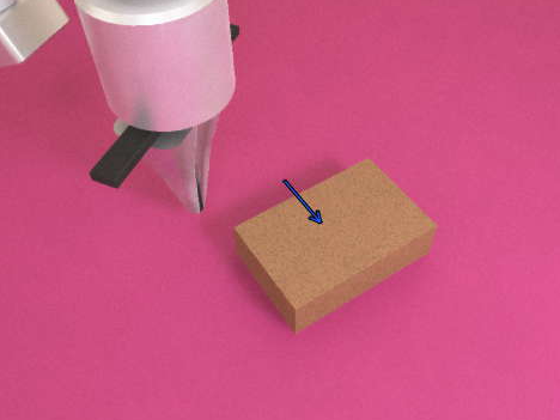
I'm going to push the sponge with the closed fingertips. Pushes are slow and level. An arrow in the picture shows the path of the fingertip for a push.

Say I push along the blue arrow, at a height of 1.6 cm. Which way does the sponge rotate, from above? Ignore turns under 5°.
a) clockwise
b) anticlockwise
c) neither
c
